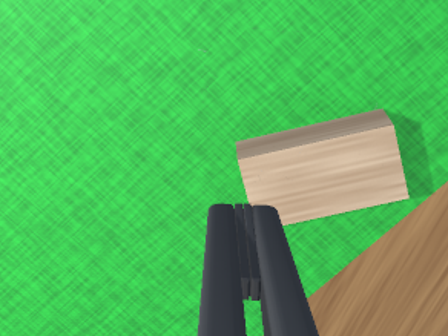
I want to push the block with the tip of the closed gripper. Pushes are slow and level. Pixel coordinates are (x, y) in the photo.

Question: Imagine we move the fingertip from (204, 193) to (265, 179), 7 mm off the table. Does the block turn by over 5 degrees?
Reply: No
